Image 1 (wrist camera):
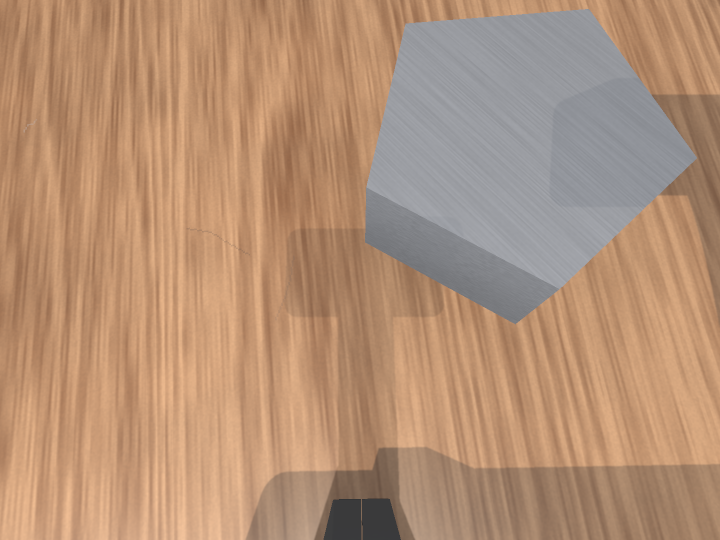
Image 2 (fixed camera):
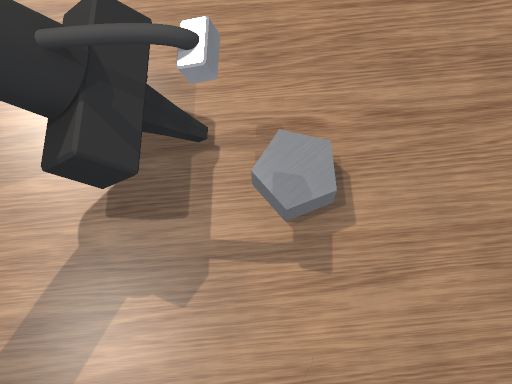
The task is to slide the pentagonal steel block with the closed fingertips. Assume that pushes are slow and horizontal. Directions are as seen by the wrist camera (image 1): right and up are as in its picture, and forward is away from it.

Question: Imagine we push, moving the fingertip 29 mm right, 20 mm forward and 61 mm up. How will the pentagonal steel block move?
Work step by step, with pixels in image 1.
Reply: The push goes from (361, 514) to (473, 236).
In image 1, it goes mostly up.
The center of mass is at (504, 162). Projected to the push's height, it's at (502, 166).
The push's line passes through the center of mass.
Pushing up, through the center of mass, slides it with almost no turn.
Answer: It slides along with almost no turn.
